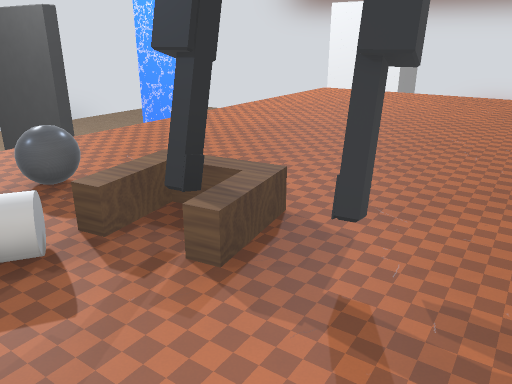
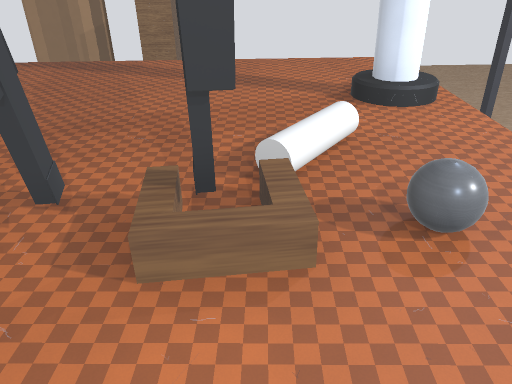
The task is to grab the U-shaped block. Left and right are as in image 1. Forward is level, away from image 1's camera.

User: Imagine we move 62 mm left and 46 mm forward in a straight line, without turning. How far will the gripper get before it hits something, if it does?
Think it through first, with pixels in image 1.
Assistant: Path of the gripper's tip: (258, 203) to (141, 171)
Height above the table: 22 mm to 22 mm
After 27 mm, a finger hits the U-shaped block at (148, 167).
Answer: About 27 mm
